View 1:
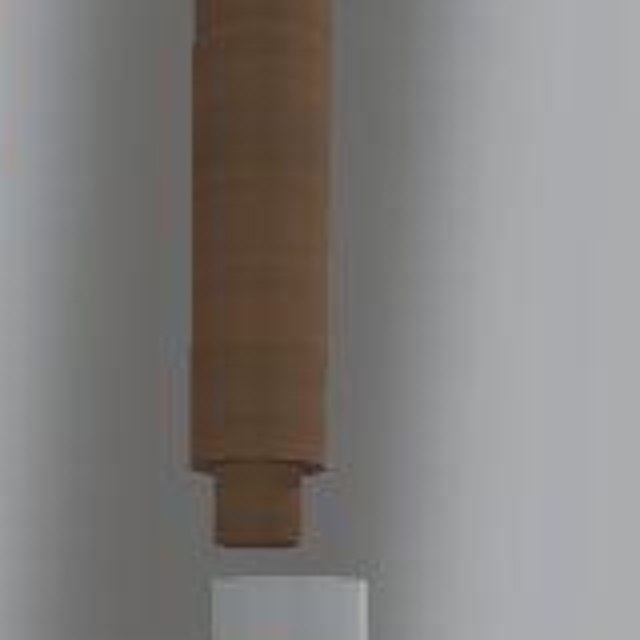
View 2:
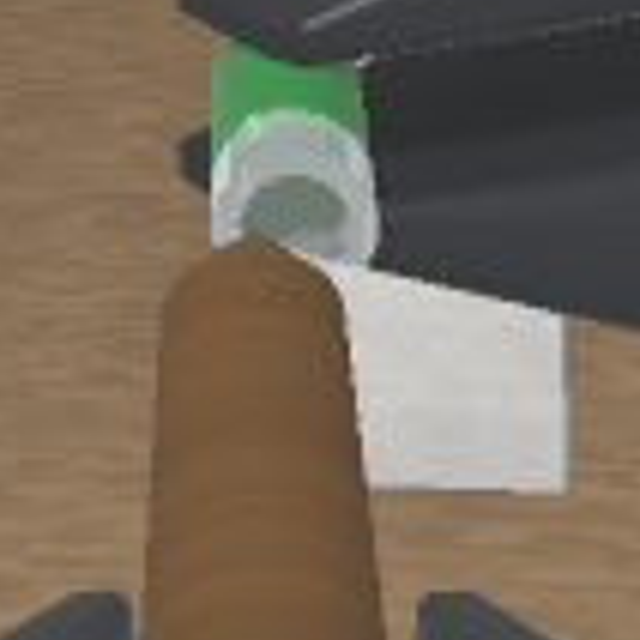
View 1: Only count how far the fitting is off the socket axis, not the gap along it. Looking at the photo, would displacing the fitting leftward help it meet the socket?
No

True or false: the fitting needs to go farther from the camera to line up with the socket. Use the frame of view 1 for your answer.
False

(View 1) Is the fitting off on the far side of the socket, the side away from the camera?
Yes
